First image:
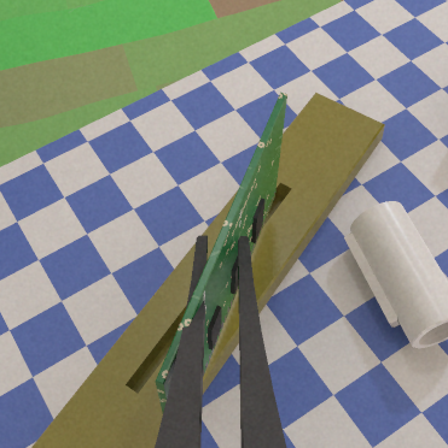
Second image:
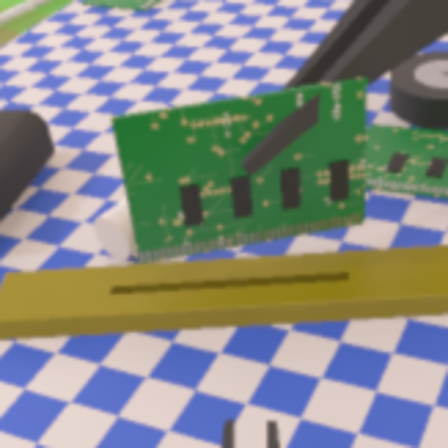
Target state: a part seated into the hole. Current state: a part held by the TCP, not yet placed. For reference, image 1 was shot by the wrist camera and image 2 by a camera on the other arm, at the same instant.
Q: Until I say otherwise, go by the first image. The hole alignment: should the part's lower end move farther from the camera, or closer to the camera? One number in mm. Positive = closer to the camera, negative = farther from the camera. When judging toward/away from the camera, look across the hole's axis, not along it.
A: -12
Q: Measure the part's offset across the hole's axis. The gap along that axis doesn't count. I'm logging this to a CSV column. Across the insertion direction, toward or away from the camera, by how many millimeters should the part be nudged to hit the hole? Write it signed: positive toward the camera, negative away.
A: -12
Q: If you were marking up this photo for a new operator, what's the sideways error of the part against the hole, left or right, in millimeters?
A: Right, 2 mm
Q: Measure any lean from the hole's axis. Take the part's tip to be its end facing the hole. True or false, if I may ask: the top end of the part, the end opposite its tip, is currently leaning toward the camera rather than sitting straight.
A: True
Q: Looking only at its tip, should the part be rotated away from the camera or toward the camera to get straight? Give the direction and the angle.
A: Toward the camera, 3°
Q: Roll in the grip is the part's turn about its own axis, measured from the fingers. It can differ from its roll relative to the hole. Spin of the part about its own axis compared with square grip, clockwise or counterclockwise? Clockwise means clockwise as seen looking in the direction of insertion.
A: Clockwise
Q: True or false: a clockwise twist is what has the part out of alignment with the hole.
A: False
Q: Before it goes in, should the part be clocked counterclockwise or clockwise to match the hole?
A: clockwise
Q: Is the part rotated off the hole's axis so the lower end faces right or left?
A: Left
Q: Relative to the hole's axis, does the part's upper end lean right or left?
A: Right
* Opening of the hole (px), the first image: (215, 278)
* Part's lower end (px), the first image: (227, 307)
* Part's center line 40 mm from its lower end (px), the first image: (229, 228)
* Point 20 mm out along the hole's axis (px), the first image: (211, 239)
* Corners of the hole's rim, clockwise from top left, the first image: (280, 182), (292, 188), (137, 393), (125, 384)
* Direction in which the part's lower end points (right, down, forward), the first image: [-0.01, 0.56, 0.83]
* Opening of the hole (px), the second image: (228, 283)
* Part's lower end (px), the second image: (253, 242)
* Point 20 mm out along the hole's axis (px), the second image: (220, 225)
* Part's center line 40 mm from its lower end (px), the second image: (242, 110)
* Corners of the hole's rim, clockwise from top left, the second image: (111, 286), (348, 272), (349, 280), (109, 294)
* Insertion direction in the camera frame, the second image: [0.09, 0.74, 0.67]
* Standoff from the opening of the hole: 7 mm
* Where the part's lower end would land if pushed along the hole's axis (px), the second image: (255, 262)
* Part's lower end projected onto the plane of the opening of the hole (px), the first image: (228, 320)
